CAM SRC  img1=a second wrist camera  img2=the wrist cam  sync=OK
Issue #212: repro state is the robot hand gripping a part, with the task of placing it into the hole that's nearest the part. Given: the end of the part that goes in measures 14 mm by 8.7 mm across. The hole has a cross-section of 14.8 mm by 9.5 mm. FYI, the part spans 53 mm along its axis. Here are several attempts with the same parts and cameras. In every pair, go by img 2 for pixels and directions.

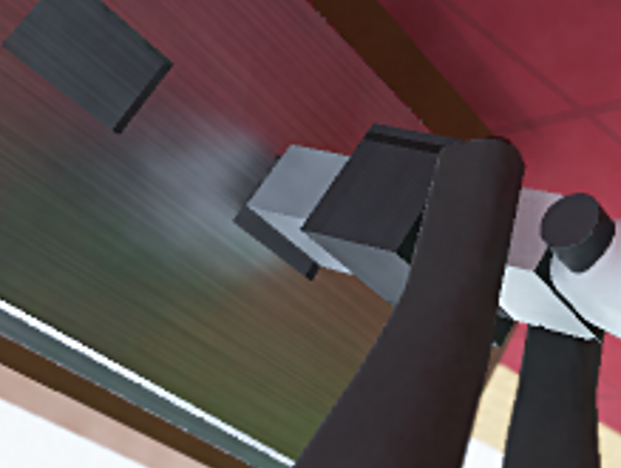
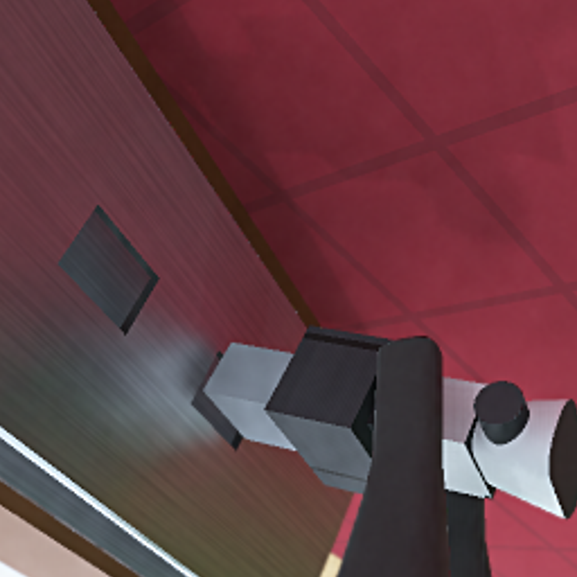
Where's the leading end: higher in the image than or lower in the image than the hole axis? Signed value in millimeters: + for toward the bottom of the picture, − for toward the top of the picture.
-1.8

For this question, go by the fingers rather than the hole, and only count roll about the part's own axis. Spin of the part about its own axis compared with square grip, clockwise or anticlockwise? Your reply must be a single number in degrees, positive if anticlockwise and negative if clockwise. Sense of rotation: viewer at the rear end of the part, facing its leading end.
0

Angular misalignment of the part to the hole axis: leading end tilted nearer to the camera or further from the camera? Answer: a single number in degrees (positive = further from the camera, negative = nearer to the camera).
1

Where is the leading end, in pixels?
[236, 391]

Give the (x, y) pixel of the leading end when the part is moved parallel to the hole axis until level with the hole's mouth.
[226, 389]

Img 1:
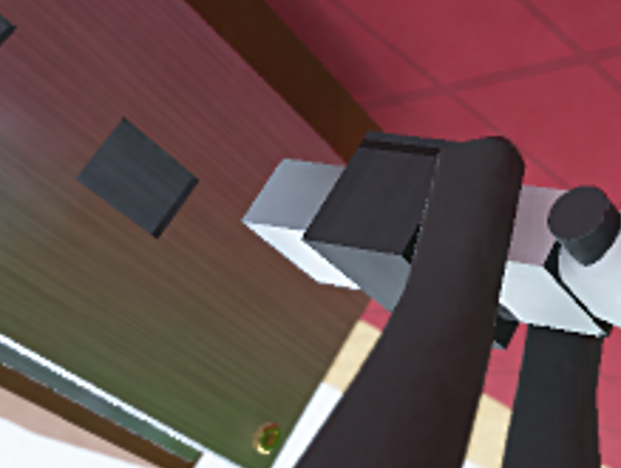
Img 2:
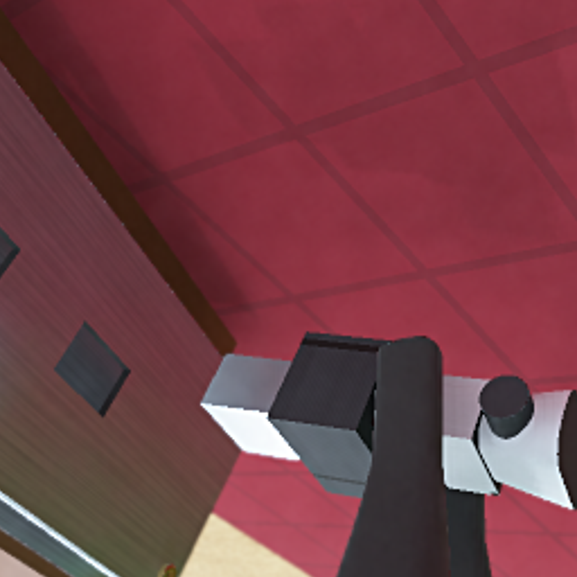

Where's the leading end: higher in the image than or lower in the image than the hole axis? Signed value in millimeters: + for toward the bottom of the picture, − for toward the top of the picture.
1.2

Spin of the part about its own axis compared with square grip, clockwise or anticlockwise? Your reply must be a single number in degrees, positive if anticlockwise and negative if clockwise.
0

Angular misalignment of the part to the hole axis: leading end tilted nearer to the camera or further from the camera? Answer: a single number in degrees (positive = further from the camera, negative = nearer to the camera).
2

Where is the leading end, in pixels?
[233, 403]

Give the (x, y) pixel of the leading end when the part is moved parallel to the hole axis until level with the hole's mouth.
[86, 376]

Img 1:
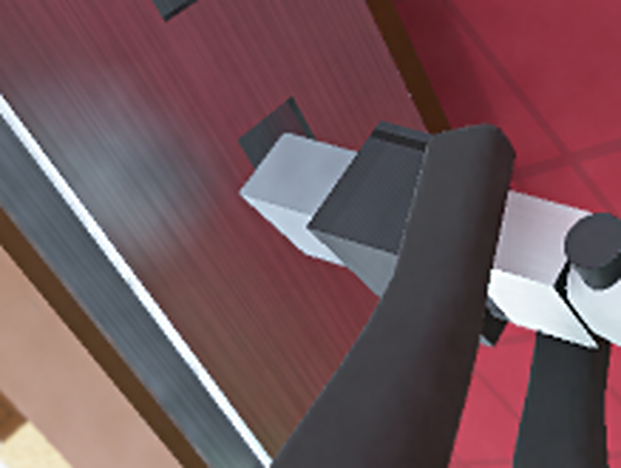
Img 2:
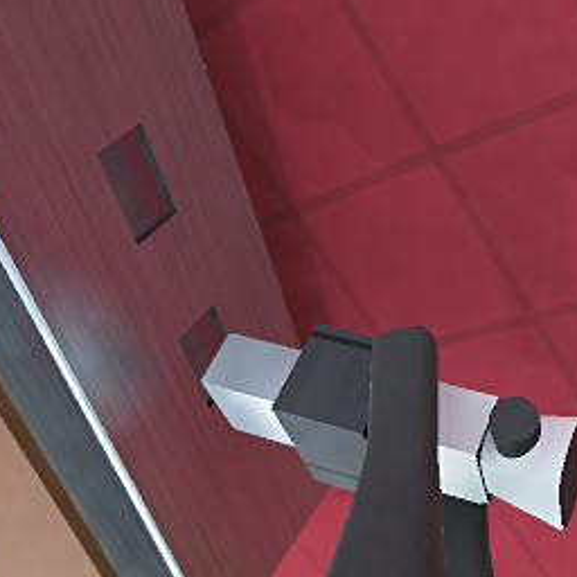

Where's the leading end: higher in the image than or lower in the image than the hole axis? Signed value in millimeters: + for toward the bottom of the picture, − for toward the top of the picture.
3.4

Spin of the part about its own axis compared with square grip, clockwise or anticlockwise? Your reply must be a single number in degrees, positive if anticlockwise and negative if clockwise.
0

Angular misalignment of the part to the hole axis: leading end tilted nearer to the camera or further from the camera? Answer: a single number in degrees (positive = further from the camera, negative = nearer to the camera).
-6

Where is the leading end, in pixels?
[230, 381]

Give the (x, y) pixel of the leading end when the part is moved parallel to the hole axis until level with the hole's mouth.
[169, 371]
